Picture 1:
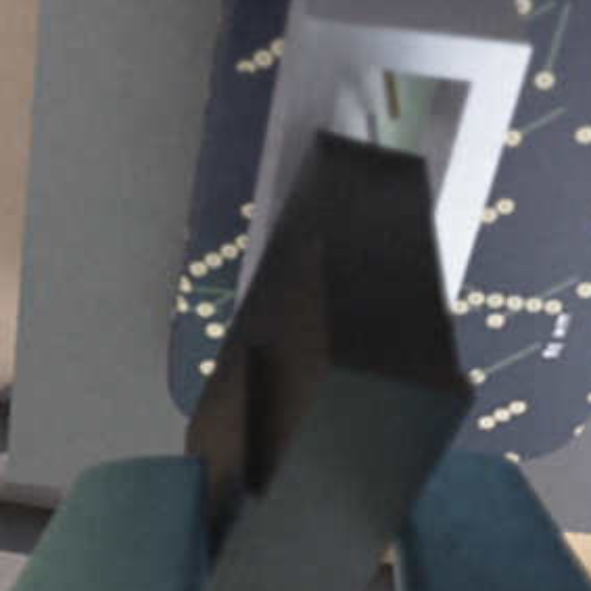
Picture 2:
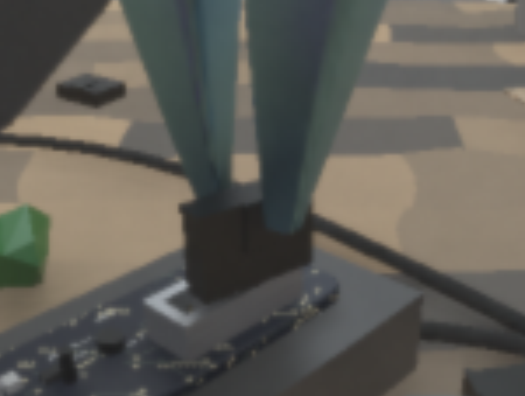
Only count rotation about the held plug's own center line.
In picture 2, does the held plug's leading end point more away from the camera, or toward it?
Away

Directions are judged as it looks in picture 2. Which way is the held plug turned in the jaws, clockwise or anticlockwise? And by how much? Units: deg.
Clockwise, 20 degrees
